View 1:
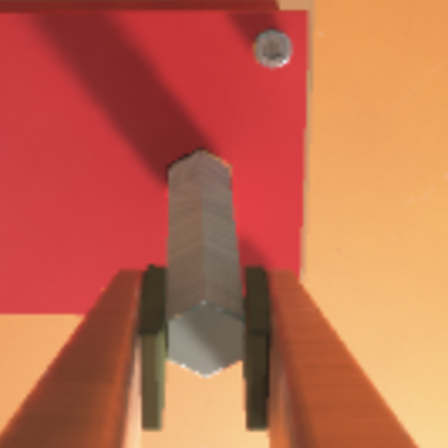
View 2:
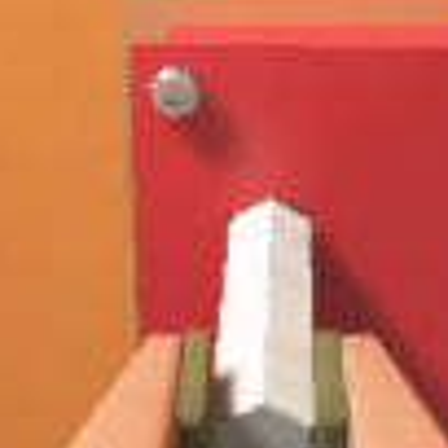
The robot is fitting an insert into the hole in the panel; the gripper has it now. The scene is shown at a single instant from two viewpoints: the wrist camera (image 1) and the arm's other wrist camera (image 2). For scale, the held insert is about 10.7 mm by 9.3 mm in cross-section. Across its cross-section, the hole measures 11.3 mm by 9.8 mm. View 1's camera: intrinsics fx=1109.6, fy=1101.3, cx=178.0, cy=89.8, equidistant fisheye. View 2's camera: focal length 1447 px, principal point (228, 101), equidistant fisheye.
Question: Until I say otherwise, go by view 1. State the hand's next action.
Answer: It's lined up and straight, so slide it straight in.
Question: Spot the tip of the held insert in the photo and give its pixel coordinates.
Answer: (199, 182)
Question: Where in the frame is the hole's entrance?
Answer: (200, 182)
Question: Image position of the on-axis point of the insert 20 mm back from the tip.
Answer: (201, 235)
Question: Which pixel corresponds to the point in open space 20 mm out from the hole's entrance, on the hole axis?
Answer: (200, 235)
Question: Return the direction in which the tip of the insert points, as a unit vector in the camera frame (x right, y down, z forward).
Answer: [0.00, -0.30, 0.95]
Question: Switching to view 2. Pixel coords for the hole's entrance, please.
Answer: (269, 238)
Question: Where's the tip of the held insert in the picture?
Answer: (270, 239)
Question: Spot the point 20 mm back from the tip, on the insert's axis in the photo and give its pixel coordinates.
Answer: (267, 310)
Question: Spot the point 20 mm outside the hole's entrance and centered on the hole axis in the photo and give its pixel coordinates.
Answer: (268, 309)
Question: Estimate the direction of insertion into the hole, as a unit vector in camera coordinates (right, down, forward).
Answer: [0.03, -0.30, 0.95]
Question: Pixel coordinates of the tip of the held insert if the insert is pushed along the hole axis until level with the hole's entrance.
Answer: (270, 238)
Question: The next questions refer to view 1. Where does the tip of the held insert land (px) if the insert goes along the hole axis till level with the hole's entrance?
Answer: (199, 181)
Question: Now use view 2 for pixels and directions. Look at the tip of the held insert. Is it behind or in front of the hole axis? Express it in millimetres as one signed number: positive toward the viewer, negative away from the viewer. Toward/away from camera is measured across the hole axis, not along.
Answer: -0.1
